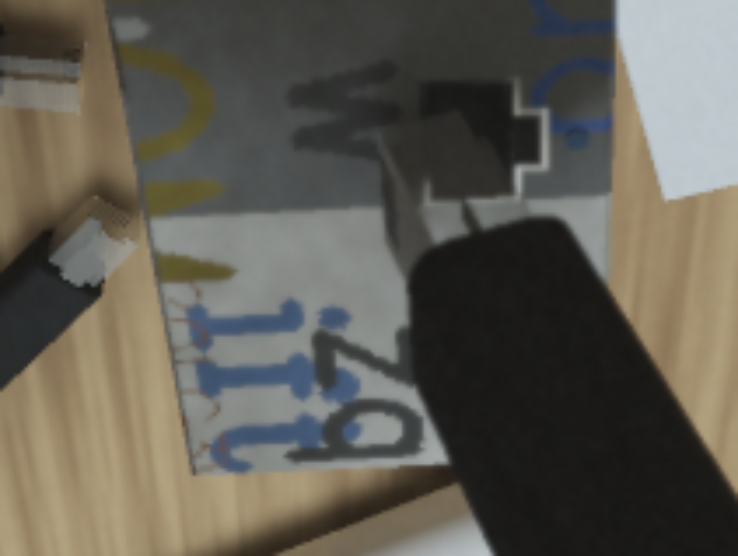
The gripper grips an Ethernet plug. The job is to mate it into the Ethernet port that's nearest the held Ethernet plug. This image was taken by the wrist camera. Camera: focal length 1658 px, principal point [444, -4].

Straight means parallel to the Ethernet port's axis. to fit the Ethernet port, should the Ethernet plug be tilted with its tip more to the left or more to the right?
right

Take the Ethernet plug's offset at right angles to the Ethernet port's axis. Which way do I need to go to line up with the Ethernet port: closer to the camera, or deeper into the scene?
Closer to the camera.

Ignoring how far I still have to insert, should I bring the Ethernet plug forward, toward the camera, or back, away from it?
I should bring it forward.

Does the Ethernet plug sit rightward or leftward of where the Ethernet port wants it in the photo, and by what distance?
Leftward, 4.2 mm

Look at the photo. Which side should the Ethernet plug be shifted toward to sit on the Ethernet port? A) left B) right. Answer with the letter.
B
